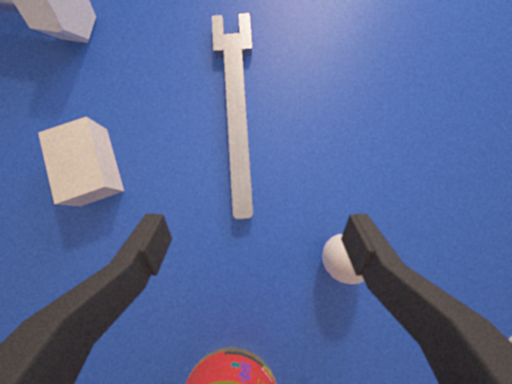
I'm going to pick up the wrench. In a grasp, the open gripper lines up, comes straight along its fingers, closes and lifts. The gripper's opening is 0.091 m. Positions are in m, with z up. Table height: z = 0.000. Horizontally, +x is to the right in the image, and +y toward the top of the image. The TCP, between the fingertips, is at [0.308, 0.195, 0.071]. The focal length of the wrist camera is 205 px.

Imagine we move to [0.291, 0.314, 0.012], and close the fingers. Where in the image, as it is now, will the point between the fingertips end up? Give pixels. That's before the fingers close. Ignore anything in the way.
[237, 89]

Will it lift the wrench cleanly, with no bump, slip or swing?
Yes
